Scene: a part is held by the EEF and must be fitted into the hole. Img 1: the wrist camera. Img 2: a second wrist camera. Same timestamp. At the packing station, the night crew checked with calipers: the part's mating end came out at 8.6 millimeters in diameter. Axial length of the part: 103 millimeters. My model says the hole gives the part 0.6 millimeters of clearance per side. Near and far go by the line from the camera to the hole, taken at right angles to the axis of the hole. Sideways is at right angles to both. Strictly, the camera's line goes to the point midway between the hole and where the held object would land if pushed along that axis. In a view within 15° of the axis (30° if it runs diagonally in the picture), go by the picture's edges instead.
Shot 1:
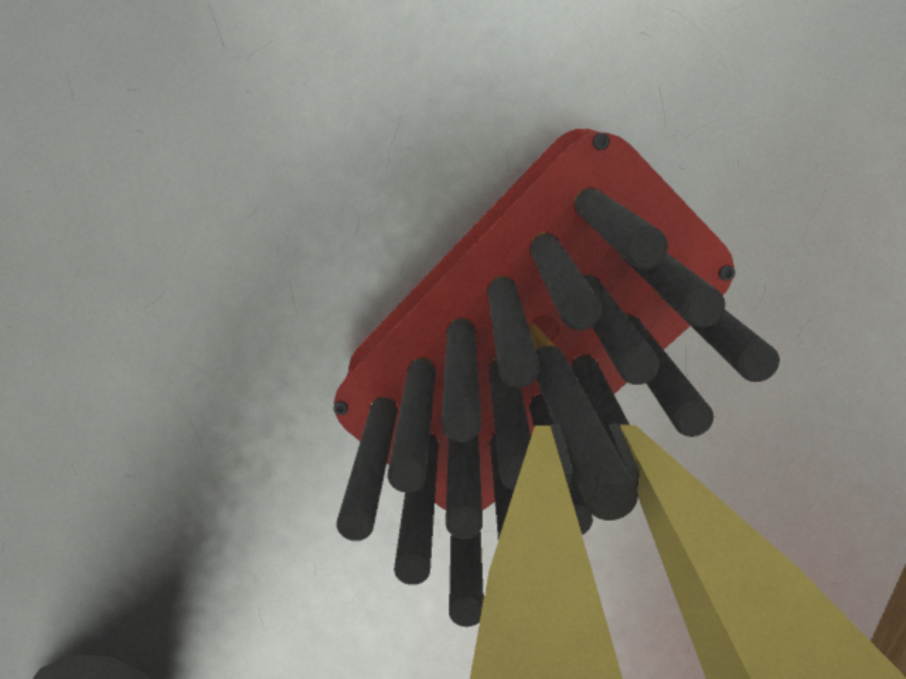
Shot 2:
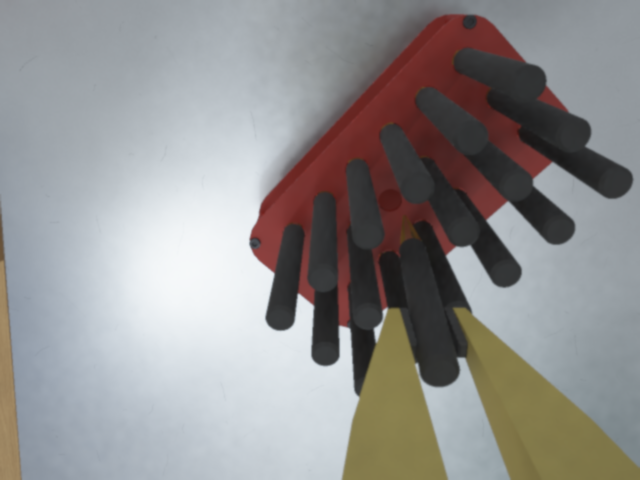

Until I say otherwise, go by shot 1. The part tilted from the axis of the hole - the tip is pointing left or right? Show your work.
Tip at [530, 324]
50 mm back along its center line: [559, 385]
If it were straight, that would be at [549, 385]
The difference has a component of 9.1 px right
At about 4.09 px/mm, that's 9.1 / 4.09 = 2.2 mm
Its back end leans asin(2.2 / 50) = 3° that way, so its tip points left
So: Left
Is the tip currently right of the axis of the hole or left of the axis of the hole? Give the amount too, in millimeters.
Left, 3.5 mm
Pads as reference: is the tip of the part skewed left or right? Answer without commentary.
Left
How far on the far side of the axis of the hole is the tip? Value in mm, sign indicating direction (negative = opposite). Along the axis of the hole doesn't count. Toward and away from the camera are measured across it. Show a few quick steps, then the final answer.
Shot 1: tip at [530, 324], hole at [543, 329]
Shot 2: tip at [404, 216], hole at [390, 200]
Let g be the gap along the axis, d the offset away from shot 1's camera, and s the offset to the right in shot 1
s ≈ -3.5 mm
In shot 1 it looks -3.0 mm out along the axis: 0.33 g + 0.94 d + 0.02 s = -3.0
In shot 2 it looks 8.0 mm out along the axis: 0.34 g - 0.94 d + 0.01 s = 8.0
Solving: g = 7.6 mm, d = -5.8 mm
So: -5.8
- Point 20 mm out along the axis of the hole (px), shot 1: [551, 350]
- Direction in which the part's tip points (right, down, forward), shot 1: [-0.04, -0.33, 0.94]
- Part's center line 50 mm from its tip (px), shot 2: [417, 271]
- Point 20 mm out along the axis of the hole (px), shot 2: [395, 217]
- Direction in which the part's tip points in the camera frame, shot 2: [0.06, -0.40, 0.92]
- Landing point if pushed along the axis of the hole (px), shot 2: [402, 210]
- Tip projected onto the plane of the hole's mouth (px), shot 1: [528, 316]
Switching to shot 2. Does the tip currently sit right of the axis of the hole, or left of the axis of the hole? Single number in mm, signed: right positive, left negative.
3.4
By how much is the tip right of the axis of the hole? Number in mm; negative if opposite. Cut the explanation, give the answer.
3.4
